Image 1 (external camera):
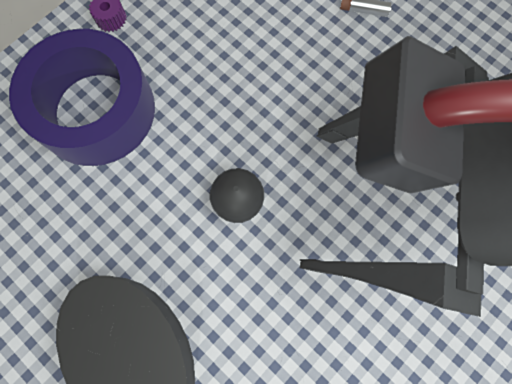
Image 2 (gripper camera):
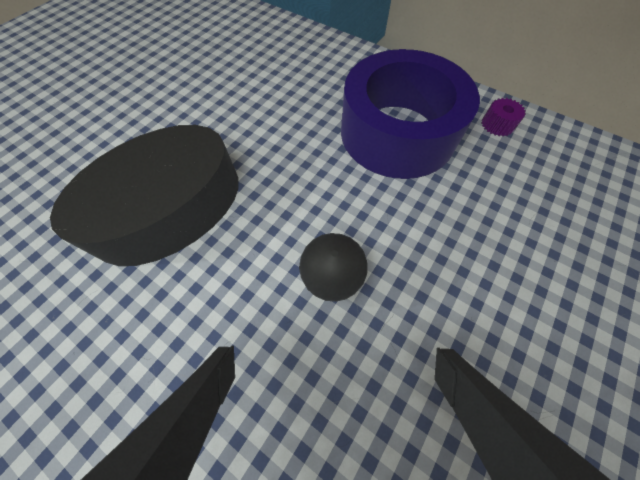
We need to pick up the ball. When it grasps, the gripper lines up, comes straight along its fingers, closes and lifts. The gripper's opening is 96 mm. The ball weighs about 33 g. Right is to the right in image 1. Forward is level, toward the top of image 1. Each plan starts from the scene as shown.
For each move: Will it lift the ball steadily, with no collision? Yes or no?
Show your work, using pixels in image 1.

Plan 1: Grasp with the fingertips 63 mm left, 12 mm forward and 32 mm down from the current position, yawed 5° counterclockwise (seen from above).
Open fingertips: (230, 249) and (241, 140)
Their height above the table: 30 mm
Way in: clear.
The fingers overlap it by 19 mm from their tips.
Width at the pads: 44 mm
Once gripped, the pads press on it about 15° from head-on.
Weight: about 33 g
Center of mass: (237, 195)
The pads can hold that.
Answer: Yes

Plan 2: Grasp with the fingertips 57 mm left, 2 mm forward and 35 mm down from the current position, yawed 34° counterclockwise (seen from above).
Open fingertips: (219, 157) and (266, 258)
Their height above the table: 27 mm
Way in: clear.
The fingers overlap it by 21 mm from their tips.
Width at the pads: 46 mm
Once gripped, the pads press on it about 10° from head-on.
Weight: about 33 g
Center of mass: (237, 195)
The pads can hold that.
Answer: Yes
